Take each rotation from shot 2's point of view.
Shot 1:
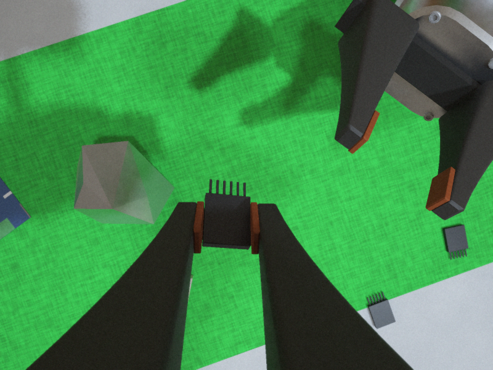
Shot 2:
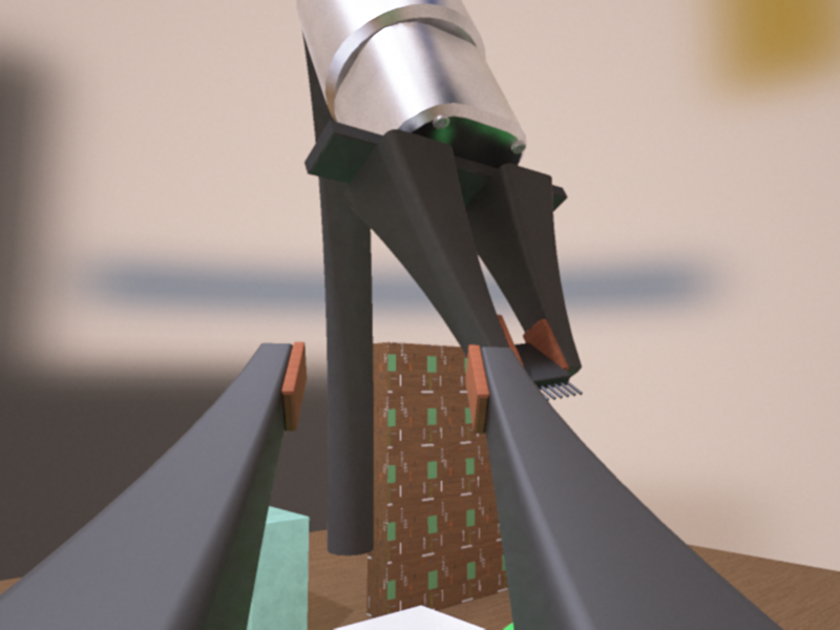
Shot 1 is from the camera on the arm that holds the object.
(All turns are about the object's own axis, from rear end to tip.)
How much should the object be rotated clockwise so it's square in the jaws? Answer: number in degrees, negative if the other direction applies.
9

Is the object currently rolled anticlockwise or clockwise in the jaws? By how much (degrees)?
9° anticlockwise
